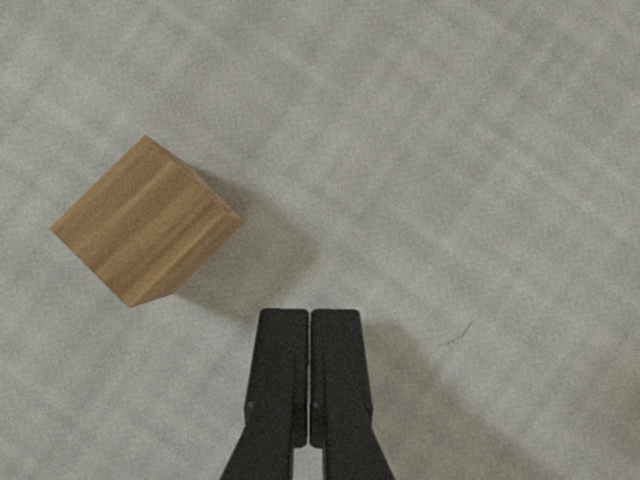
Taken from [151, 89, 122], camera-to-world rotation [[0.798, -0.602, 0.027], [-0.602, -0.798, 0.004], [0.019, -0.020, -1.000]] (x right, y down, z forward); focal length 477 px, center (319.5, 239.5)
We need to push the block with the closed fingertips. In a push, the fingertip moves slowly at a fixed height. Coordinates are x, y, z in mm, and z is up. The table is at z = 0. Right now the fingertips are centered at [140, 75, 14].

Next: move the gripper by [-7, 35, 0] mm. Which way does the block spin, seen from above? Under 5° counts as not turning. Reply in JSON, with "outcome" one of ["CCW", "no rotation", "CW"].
{"outcome": "CCW"}

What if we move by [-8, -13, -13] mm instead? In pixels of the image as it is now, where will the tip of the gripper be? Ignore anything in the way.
[316, 379]
